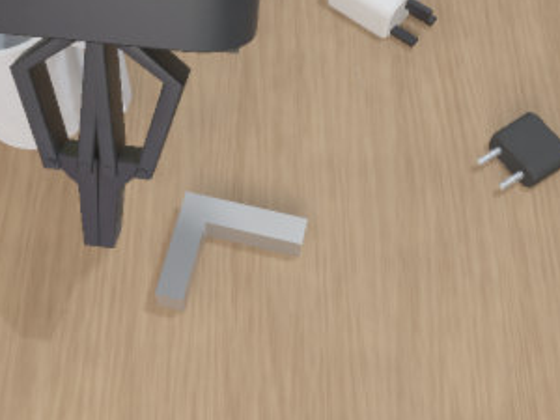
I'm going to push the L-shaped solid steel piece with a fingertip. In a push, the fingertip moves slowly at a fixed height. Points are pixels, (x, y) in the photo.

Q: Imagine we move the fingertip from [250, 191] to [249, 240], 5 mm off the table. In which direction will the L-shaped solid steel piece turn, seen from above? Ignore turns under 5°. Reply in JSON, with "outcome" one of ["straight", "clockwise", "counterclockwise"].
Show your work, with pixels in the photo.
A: In the photo, it goes mostly down.
The center of mass is at [218, 239].
The push's line passes right of the center of mass.
Pushing down, right of the center of mass, turns it clockwise.
Answer: {"outcome": "clockwise"}
